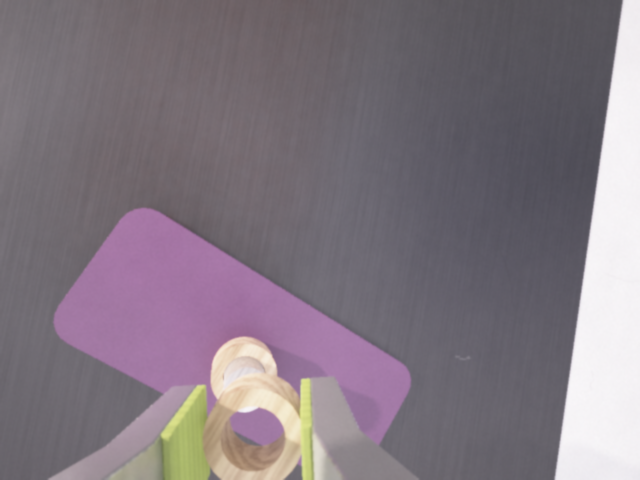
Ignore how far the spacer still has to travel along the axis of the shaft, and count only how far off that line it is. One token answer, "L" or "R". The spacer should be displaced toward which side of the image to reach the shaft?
L
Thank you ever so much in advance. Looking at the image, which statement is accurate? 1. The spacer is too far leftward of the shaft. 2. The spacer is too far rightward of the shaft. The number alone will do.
2
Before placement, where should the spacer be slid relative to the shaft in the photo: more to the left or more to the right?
It should be slid more to the left.
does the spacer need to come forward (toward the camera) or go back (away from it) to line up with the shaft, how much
back, 1.8 mm
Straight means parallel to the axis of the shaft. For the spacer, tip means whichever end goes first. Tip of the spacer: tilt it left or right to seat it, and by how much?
Left by 11°
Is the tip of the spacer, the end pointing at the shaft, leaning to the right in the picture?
Yes
